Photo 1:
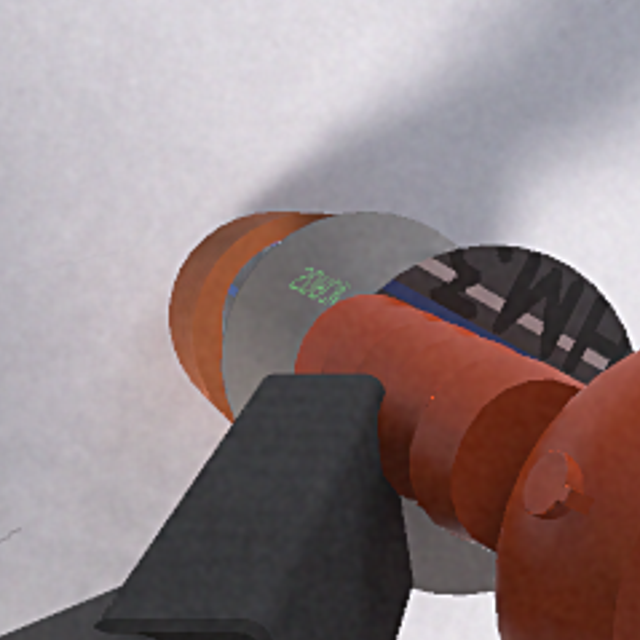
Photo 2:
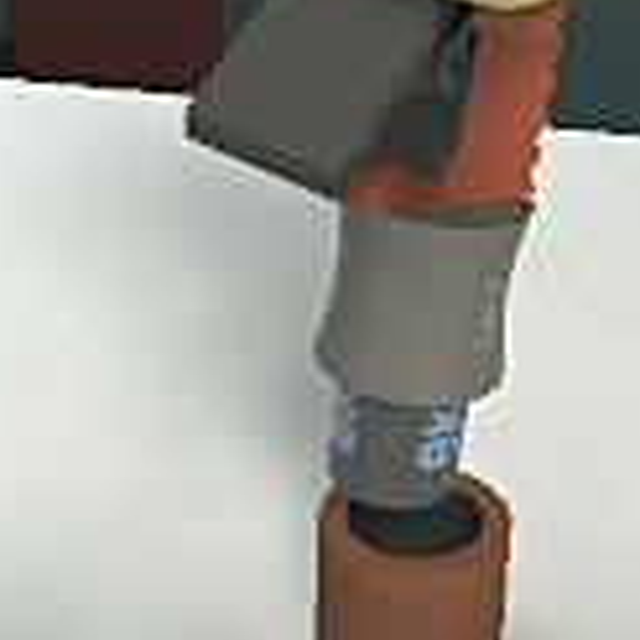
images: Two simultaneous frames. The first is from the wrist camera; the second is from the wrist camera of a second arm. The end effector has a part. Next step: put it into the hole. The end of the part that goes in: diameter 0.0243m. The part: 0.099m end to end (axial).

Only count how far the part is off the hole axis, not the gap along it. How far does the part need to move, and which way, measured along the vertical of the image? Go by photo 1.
3.6 mm toward the bottom
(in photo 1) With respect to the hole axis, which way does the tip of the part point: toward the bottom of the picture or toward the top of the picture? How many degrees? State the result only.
5° up
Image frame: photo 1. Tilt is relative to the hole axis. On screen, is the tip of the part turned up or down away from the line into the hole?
up
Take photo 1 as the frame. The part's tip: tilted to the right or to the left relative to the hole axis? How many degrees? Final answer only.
3° left
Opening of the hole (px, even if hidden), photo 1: [324, 339]
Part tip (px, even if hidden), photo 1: [311, 323]
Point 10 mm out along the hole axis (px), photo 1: [342, 346]
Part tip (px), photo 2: [390, 473]
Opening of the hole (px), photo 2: [415, 516]
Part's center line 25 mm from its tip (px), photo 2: [409, 355]
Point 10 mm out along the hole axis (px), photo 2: [418, 471]
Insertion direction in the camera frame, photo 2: [-0.07, 0.93, 0.36]
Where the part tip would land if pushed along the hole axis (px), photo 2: [388, 522]
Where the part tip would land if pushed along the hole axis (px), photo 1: [293, 316]
